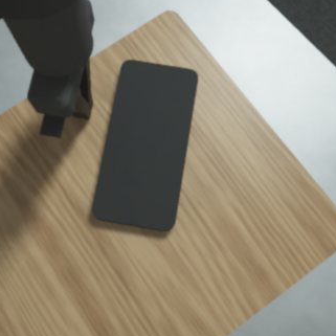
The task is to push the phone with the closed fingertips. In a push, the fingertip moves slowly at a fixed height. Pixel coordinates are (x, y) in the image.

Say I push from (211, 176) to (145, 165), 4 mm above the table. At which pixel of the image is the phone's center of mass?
(147, 142)

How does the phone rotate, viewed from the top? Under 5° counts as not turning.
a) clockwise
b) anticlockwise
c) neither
a
